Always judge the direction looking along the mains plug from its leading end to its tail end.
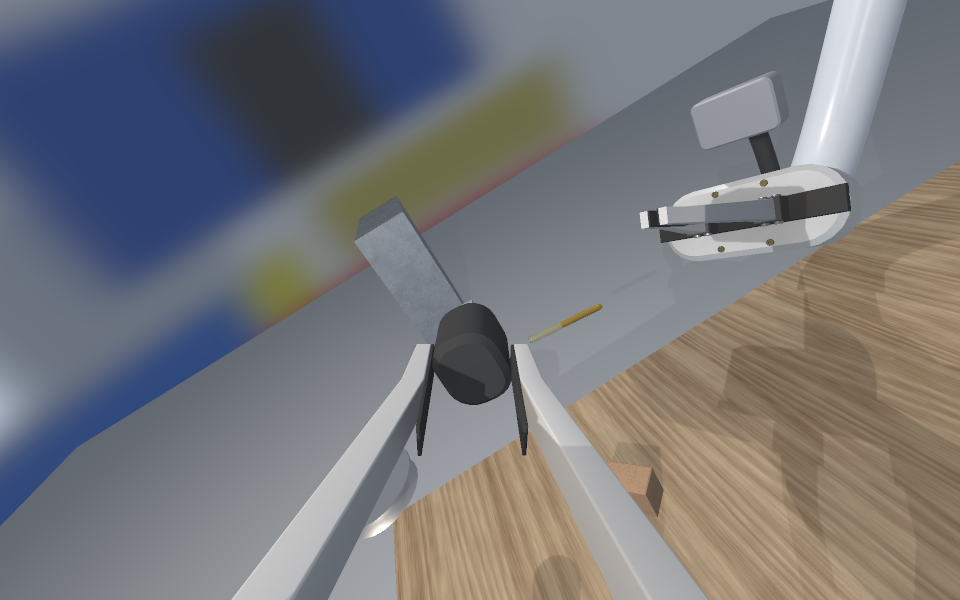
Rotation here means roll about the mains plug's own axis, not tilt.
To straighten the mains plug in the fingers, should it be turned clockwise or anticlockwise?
anticlockwise
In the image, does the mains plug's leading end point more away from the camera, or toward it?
away
